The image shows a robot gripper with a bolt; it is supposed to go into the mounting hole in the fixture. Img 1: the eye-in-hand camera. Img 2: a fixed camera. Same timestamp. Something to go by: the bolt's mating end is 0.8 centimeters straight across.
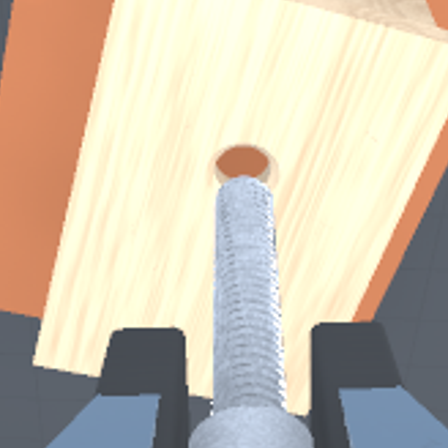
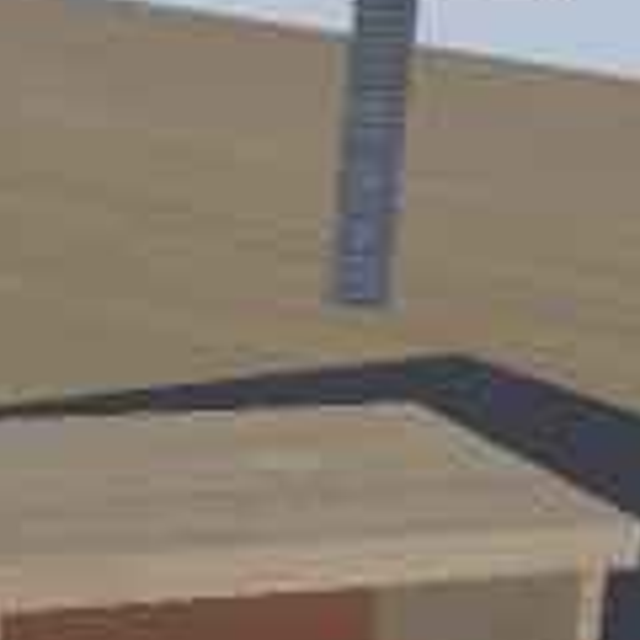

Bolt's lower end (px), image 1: [243, 198]
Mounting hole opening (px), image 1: [242, 174]
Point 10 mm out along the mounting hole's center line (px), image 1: [243, 211]
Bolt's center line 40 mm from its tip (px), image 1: [250, 423]
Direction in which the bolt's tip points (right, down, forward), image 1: [-0.02, -0.58, 0.82]
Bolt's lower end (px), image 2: [357, 308]
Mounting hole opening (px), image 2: [294, 468]
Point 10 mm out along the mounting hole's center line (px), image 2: [302, 382]
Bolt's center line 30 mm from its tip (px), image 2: [381, 45]
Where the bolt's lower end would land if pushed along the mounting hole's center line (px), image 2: [343, 459]
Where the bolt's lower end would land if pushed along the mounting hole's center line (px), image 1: [242, 131]
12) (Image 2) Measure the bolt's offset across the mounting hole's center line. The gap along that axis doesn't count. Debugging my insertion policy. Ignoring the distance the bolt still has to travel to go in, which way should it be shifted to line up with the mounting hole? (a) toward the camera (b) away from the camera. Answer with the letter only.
a
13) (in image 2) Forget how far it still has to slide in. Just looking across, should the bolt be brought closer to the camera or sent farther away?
closer
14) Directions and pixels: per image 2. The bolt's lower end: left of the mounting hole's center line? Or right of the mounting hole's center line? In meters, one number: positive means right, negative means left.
+0.0055
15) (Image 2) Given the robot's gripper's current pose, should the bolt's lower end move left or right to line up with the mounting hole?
Left
